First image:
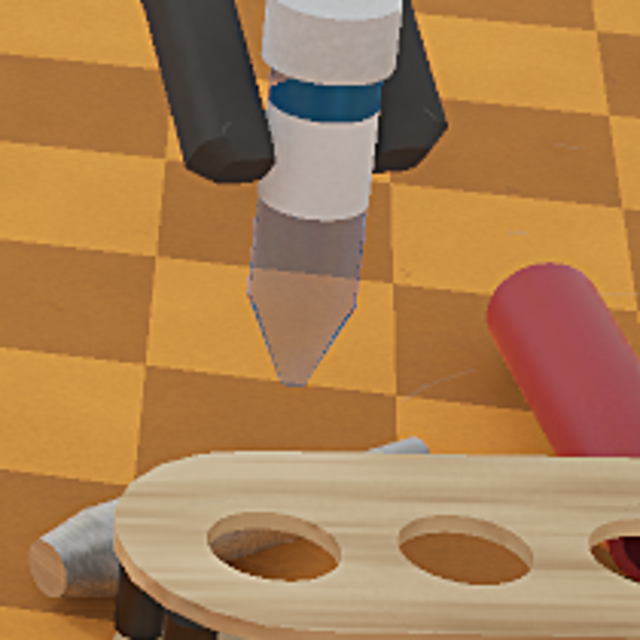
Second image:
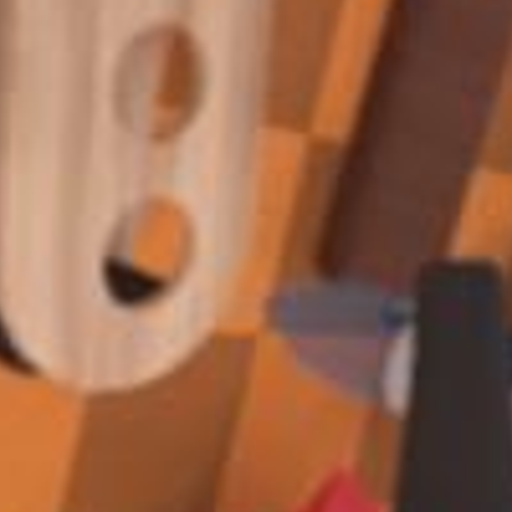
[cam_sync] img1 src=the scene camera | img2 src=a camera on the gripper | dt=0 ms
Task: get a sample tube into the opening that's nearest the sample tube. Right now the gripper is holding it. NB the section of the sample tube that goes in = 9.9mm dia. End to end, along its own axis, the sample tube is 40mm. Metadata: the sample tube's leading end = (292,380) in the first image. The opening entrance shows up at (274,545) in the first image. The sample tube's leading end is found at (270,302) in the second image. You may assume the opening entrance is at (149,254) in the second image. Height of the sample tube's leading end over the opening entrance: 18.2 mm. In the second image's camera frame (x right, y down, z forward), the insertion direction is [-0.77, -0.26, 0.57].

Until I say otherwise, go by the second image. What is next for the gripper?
It's lined up and straight, so push it straight in.
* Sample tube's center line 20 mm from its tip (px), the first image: (313,192)
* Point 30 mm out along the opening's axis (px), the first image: (304,270)
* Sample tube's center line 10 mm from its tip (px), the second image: (344,332)
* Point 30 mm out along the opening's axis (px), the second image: (358,337)
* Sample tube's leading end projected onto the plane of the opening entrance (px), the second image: (149,254)
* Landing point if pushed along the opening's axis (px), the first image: (274,545)
